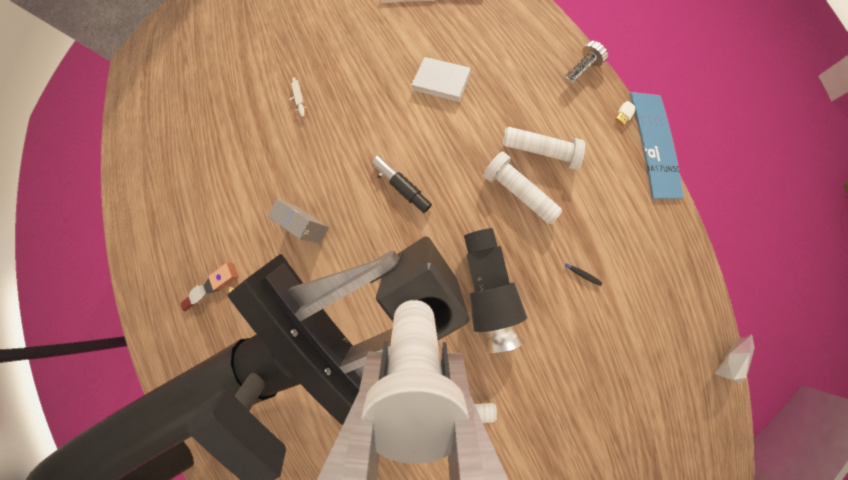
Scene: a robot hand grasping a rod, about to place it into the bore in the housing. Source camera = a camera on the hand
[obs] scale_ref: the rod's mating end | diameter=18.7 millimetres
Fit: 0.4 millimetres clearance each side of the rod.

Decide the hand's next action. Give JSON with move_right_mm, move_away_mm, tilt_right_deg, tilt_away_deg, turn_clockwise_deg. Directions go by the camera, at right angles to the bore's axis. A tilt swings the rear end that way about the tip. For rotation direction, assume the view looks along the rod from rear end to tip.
{"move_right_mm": 7.7, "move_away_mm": 0.3, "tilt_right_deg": -1, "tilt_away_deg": 2, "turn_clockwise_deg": 0}
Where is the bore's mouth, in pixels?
(430, 316)
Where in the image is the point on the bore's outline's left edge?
(409, 317)
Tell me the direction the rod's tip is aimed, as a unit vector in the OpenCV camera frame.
[-0.03, -0.19, 0.98]
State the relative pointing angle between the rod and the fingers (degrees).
12.4
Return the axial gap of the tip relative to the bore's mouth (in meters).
0.000
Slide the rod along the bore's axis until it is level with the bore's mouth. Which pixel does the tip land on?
(414, 316)
